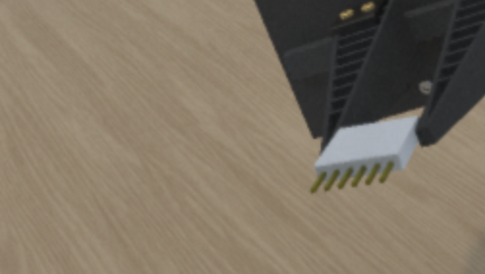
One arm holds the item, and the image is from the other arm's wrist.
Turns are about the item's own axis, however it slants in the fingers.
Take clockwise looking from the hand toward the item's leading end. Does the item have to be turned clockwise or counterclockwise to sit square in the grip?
clockwise
